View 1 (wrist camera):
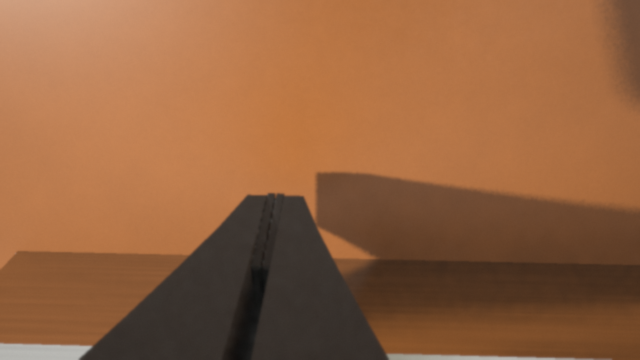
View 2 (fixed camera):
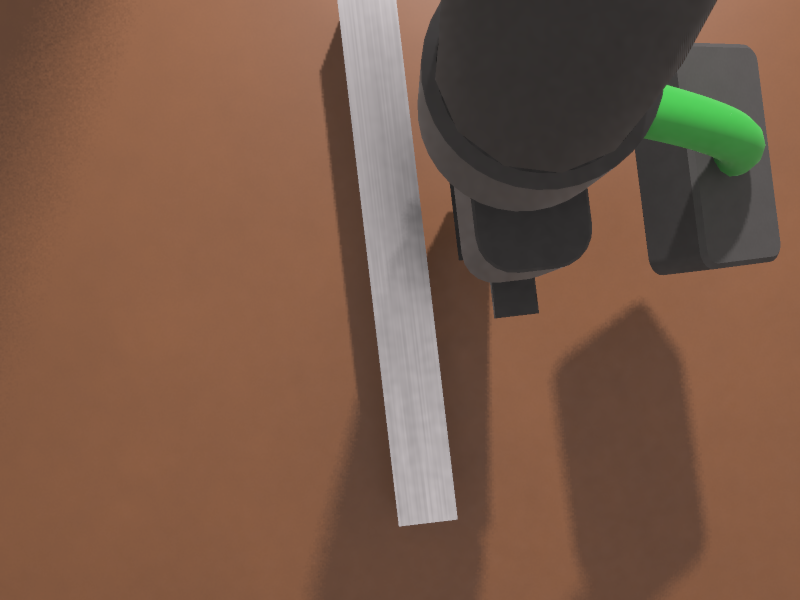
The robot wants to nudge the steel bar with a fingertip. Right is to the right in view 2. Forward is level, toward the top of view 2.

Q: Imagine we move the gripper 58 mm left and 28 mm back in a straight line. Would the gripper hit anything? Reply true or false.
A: true
